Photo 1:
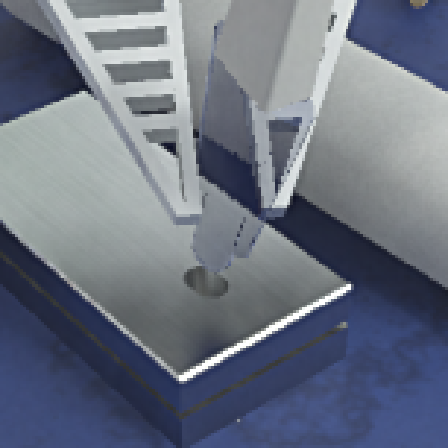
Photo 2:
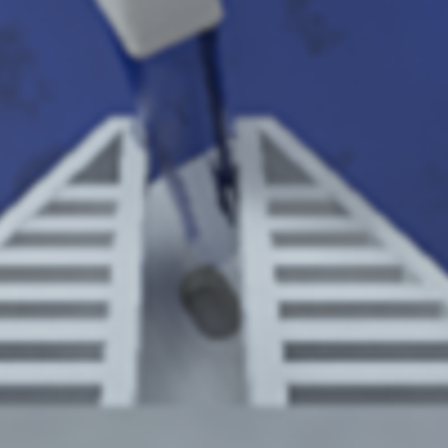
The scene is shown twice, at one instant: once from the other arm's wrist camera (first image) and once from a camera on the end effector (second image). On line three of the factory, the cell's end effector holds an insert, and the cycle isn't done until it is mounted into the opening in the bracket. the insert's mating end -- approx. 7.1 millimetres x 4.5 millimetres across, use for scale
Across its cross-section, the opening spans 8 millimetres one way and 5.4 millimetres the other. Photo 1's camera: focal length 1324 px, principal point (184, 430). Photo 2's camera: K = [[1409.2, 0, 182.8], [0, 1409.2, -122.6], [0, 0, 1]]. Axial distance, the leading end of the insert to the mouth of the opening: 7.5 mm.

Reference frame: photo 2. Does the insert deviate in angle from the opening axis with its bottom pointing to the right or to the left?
Right

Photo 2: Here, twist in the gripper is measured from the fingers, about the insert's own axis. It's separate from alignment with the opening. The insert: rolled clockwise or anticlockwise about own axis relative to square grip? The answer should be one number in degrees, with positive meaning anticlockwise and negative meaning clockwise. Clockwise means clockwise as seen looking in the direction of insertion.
+25

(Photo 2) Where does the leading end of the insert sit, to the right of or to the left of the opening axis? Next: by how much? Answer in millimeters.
0.2 mm left

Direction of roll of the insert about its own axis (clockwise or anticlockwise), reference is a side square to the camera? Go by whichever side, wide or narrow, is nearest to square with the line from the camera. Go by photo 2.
Anticlockwise

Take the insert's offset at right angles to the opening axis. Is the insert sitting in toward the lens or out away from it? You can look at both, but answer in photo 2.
out

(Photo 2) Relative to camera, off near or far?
Far

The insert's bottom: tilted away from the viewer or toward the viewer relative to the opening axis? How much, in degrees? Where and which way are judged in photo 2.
14 degrees toward

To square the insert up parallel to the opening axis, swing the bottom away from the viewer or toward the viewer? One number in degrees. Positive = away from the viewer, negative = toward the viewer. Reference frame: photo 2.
+14
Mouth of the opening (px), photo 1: (206, 282)
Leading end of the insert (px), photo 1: (209, 258)
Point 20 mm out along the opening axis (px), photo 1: (206, 173)
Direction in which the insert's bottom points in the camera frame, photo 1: [-0.16, 0.51, 0.85]
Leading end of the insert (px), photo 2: (212, 243)
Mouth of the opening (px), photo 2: (211, 303)
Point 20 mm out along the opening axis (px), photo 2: (214, 239)
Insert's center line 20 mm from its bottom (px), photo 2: (182, 121)
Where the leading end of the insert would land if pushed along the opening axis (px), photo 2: (211, 267)
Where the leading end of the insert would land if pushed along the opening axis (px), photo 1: (209, 297)
